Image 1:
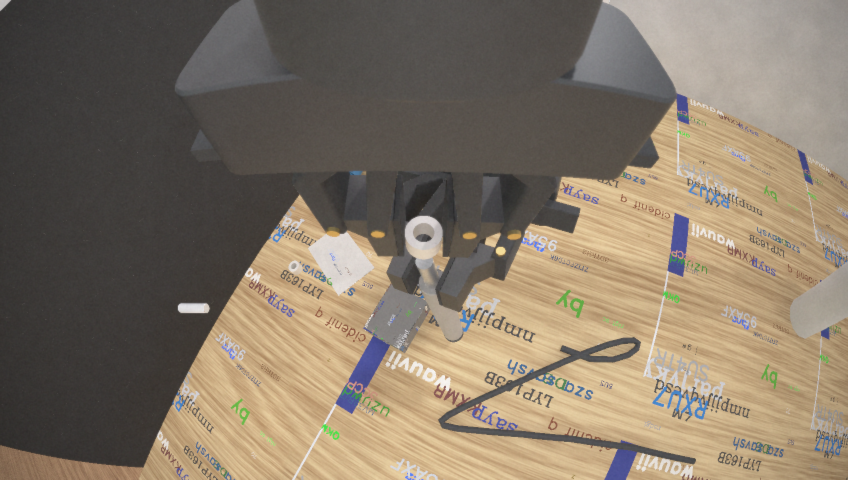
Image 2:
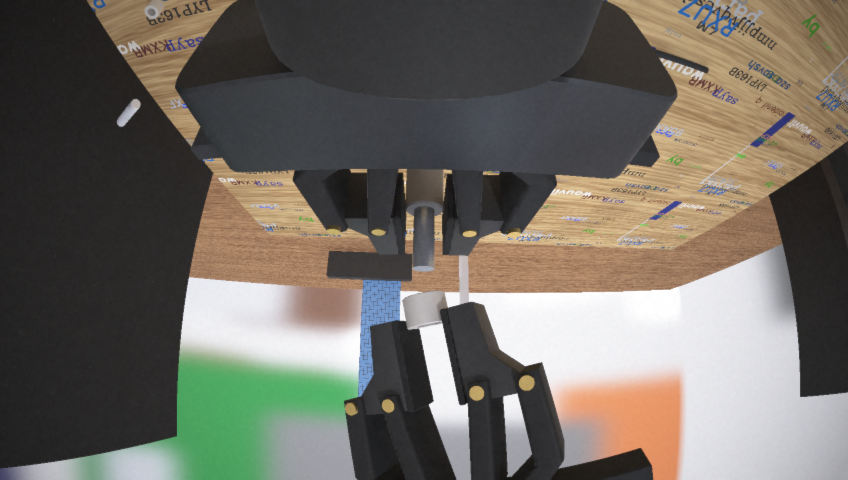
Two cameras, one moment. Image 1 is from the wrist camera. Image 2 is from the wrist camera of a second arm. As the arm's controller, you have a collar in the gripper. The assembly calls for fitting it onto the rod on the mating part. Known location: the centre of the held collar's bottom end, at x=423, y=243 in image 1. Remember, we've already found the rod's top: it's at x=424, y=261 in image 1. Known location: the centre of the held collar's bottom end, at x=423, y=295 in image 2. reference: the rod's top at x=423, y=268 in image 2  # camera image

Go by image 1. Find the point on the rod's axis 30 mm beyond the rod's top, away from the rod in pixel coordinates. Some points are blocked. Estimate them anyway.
x=410, y=226
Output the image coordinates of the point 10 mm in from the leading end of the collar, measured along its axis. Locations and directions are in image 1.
x=423, y=232
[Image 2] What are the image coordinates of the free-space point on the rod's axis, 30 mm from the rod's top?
x=422, y=350
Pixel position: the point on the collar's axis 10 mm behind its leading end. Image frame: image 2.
x=428, y=323
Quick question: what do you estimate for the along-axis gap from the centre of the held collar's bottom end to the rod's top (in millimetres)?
11 mm
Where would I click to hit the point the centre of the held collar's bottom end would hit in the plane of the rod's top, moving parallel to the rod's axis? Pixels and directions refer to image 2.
x=423, y=266
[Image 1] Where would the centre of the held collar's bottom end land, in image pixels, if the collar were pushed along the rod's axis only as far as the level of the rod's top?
x=427, y=254
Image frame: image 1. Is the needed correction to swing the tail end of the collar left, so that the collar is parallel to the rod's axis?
Yes
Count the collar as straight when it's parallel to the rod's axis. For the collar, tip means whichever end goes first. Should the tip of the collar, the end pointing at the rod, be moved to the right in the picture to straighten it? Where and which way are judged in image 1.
Yes
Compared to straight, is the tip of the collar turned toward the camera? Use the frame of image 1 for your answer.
No
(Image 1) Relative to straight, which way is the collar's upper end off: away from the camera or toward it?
Its upper end is off toward the camera.
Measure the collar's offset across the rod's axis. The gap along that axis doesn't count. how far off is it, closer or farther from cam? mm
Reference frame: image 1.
farther, 3 mm
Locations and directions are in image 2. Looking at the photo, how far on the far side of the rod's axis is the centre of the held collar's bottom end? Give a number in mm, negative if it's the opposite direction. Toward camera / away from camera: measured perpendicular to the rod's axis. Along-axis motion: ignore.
-4
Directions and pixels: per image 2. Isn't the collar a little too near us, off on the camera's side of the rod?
Yes
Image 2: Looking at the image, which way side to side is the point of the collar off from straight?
Left
